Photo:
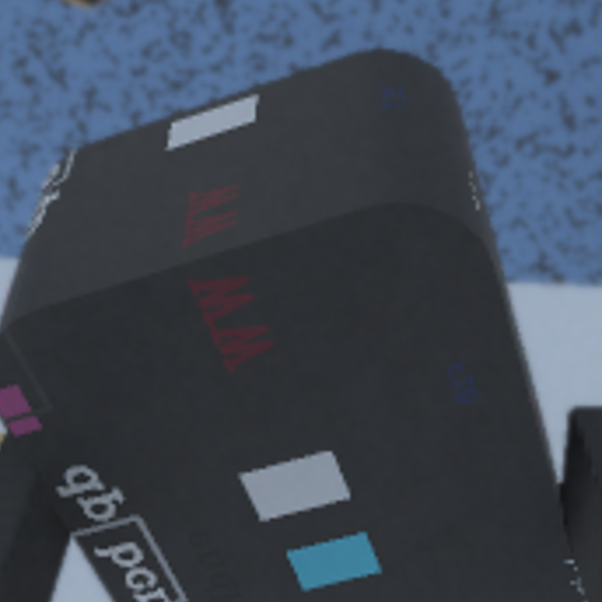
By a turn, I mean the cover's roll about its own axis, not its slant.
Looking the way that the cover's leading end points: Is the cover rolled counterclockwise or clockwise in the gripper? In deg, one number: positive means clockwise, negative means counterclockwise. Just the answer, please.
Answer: -18.0

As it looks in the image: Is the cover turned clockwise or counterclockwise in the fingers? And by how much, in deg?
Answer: 18.0° counterclockwise

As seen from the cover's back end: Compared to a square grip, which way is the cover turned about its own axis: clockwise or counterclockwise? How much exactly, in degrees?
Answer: 18.0° counterclockwise

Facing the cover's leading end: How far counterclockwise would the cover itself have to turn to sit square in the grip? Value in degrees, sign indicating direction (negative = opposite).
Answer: 18.0
